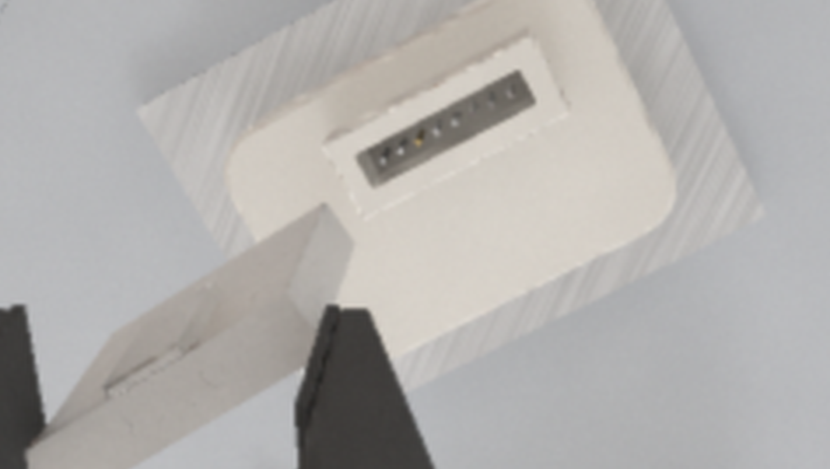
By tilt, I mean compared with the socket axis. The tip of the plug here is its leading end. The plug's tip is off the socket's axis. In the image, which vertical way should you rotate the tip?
Down
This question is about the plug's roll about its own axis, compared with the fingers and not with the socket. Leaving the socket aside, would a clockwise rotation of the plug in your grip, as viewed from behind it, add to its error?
No
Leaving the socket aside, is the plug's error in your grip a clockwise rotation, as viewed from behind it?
No
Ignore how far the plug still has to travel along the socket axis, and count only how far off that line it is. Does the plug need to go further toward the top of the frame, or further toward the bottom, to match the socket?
Further toward the top
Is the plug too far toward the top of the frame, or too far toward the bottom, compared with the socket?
Too far toward the bottom
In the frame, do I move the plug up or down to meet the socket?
up
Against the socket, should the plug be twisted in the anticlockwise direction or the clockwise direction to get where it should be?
clockwise
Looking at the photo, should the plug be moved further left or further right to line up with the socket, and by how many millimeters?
Further right, 18 mm
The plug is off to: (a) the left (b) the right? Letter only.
a
